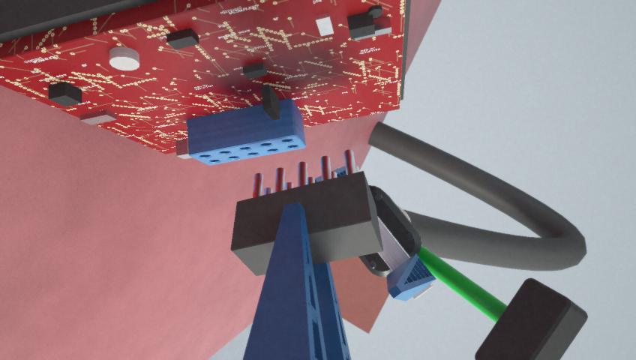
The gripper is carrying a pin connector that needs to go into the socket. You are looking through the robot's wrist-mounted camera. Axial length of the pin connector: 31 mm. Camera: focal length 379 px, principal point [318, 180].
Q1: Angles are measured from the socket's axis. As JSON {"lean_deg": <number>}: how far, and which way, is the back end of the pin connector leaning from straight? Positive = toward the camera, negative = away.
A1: {"lean_deg": 30}

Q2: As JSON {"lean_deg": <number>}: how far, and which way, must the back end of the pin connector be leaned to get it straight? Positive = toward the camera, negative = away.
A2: {"lean_deg": -30}

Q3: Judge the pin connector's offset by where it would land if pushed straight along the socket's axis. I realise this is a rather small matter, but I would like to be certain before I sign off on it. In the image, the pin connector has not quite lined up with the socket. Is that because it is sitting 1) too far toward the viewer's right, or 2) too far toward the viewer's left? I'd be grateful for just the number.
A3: 1

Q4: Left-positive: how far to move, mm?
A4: 19.5 mm

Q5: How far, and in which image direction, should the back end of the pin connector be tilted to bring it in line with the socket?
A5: 7° to the right

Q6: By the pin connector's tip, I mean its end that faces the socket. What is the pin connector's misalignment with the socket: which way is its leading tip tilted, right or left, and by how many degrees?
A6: Right, 7 degrees

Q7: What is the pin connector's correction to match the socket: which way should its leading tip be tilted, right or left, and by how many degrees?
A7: Left, 7 degrees

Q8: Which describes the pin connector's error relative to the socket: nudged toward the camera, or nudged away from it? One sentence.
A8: It's nudged toward the camera.

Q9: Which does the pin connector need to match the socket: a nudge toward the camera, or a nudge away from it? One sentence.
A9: It needs a nudge away from the camera.

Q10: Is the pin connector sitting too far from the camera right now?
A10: No

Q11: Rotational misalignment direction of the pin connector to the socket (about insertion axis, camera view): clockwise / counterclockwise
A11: counterclockwise
